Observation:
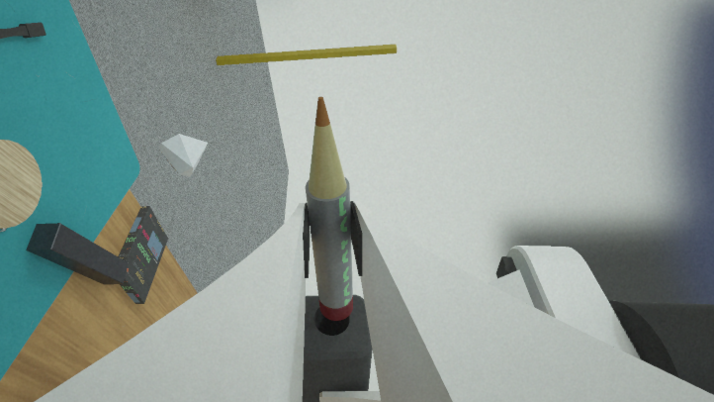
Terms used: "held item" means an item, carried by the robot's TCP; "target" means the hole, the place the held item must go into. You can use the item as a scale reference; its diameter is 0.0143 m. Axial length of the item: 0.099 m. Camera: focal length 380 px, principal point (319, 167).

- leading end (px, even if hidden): (336, 306)
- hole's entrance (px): (331, 318)
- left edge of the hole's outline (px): (314, 318)
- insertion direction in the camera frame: [0.04, 0.79, 0.61]
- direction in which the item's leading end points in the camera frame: [0.07, 0.79, 0.61]
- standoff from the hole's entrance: 7.4 mm
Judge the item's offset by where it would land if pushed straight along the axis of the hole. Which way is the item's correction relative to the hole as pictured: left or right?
Left
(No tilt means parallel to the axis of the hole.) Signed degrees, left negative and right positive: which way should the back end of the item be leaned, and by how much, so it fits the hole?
+2.0°
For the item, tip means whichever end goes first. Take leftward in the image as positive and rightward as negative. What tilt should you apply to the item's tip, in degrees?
2.0°
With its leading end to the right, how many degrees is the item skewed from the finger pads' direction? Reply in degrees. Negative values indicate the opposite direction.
+2.4
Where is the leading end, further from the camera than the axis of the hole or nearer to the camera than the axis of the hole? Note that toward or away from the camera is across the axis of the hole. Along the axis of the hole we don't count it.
further
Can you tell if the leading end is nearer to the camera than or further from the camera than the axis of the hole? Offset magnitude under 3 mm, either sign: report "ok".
ok
